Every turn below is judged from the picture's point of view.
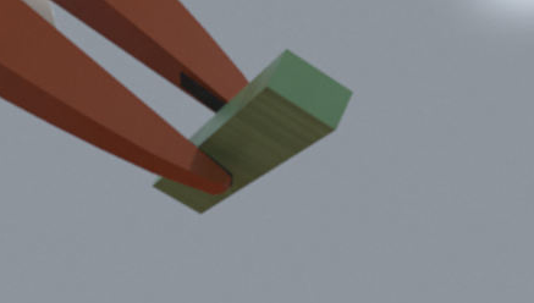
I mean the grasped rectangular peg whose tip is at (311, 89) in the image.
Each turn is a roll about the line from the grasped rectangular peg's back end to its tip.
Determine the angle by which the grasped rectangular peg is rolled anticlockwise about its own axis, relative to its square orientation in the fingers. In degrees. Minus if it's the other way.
19

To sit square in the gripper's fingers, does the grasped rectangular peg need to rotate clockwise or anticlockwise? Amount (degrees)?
clockwise, 19°
